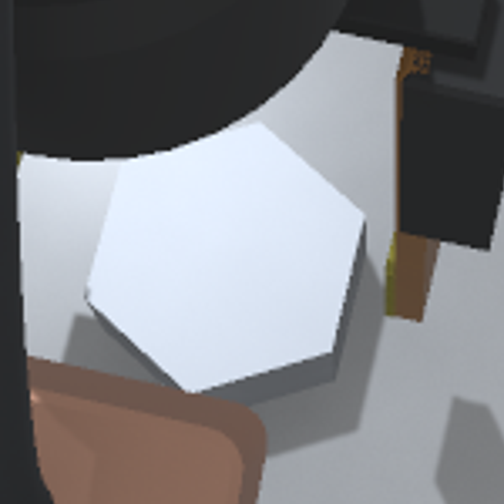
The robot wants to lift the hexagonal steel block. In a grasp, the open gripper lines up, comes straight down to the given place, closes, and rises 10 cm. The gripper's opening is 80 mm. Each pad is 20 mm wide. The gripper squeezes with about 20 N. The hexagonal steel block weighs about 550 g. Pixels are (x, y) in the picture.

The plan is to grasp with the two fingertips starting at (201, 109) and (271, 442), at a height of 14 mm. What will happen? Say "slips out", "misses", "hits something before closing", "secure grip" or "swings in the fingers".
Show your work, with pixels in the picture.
Way in: clear.
The fingers overlap it by 13 mm from their tips.
Width at the pads: 56 mm
Once gripped, the pads press on it about 5° from head-on.
Weight: about 550 g
Center of mass: (230, 273), 1 mm horizontally from the middle of where it's gripped
The pads can hold that.
Answer: secure grip
